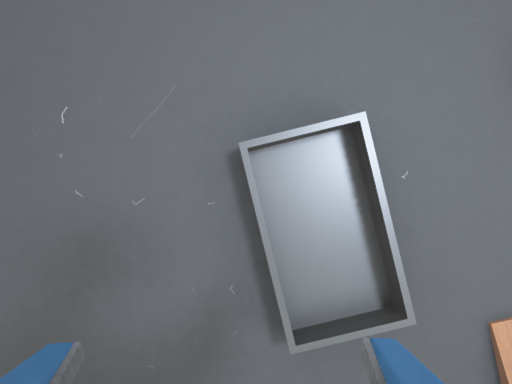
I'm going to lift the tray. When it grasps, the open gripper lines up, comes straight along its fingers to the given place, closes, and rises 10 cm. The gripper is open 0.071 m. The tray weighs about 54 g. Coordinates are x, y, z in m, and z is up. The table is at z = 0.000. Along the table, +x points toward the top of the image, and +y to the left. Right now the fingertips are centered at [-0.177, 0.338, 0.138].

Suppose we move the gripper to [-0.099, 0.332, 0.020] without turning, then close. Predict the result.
A finger hits the tray on the way in.

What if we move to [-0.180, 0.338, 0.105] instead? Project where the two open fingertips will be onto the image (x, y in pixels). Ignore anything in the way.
[128, 315] and [334, 312]

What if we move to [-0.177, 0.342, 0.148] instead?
[45, 367] and [353, 363]

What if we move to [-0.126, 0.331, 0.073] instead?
[170, 164] and [336, 161]
